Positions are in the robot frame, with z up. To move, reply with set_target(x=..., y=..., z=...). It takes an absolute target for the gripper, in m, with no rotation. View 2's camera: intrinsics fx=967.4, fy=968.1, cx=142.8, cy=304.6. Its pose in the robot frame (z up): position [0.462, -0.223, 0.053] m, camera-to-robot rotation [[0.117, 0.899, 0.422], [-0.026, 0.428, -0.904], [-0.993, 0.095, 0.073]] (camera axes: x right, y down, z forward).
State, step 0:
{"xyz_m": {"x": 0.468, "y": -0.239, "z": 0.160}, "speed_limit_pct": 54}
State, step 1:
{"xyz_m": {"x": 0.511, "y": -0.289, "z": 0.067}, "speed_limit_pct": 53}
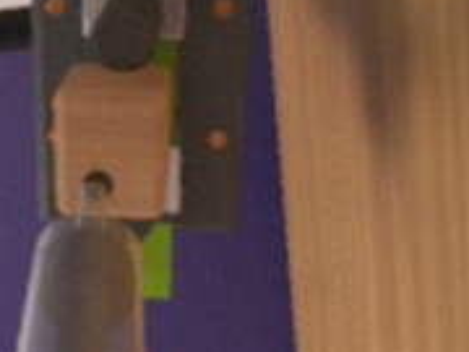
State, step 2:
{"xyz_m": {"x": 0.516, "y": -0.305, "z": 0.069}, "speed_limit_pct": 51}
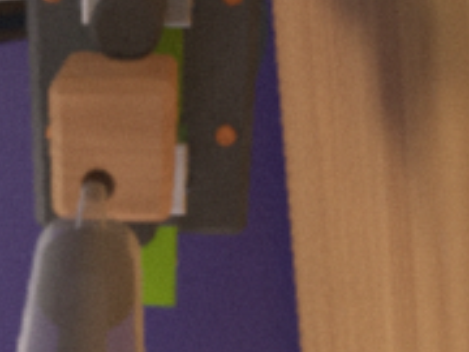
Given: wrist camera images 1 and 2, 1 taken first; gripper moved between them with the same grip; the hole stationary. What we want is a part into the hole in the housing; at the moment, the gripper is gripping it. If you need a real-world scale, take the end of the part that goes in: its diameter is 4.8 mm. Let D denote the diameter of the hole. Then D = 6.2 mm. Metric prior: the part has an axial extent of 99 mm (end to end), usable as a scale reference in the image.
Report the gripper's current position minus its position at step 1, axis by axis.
{"x": 0.005, "y": -0.016, "z": 0.002}
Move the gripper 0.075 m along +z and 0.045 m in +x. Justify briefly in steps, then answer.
Now at {"x": 0.516, "y": -0.305, "z": 0.069}
Move by {"x": 0.045, "y": 0.000, "z": 0.075}
x: 0.516 + 0.045 = 0.561
y: -0.305 + 0.000 = -0.305
z: 0.069 + 0.075 = 0.144
Answer: set_target(x=0.561, y=-0.305, z=0.144)
